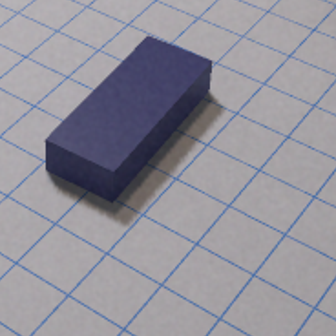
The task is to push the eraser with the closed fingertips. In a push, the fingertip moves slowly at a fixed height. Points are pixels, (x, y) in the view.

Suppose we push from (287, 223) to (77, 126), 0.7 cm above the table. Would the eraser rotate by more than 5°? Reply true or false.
true
